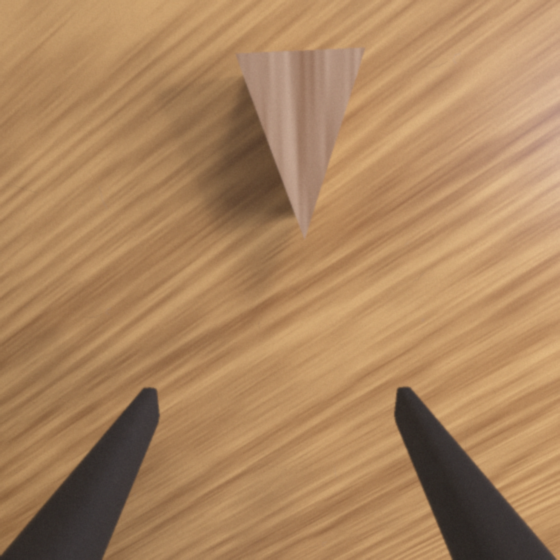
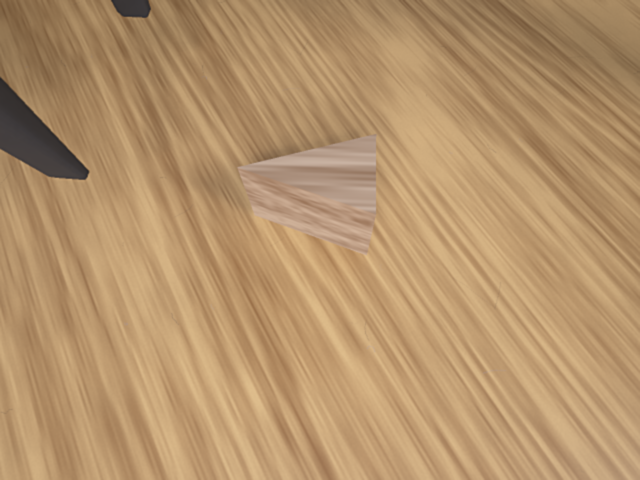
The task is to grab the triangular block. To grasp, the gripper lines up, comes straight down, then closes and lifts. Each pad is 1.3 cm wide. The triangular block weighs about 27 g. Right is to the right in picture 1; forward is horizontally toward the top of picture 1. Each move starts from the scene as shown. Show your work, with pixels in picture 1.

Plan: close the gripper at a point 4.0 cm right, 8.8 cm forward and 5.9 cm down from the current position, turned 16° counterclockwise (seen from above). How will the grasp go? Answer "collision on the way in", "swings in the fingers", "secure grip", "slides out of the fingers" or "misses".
Open fingertips: (292, 125) and (482, 67)
Their height above the table: 1.4 cm
Way in: a finger hits the triangular block at (292, 142).
Answer: collision on the way in

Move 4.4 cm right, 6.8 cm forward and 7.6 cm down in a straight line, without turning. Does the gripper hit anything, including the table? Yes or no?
Path of the gripper's tip: (277, 402) to (381, 152)
Height above the table: 7.4 cm to -0.2 cm
After 9.3 cm, a finger hits the triangular block at (281, 174).
Answer: Yes

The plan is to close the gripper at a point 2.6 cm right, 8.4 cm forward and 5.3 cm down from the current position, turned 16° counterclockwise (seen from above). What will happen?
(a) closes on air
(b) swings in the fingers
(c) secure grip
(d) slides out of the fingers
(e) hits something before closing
Open fingertips: (255, 138) and (449, 78)
Their height above the table: 2.1 cm
Way in: clear.
The fingers overlap it by 2.2 cm from their tips.
Width at the pads: 3.0 cm
Once gripped, the pads press on it about 20° from head-on.
Weight: about 27 g
Center of mass: (298, 121), 0.2 cm horizontally from the middle of where it's gripped
The pads can hold that.
Answer: c

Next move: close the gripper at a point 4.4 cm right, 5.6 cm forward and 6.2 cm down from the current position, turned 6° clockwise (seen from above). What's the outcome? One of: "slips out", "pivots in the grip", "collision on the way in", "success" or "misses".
Open fingertips: (300, 175) and (475, 194)
Their height above the table: 1.2 cm
Way in: a finger hits the triangular block at (295, 199).
Answer: collision on the way in
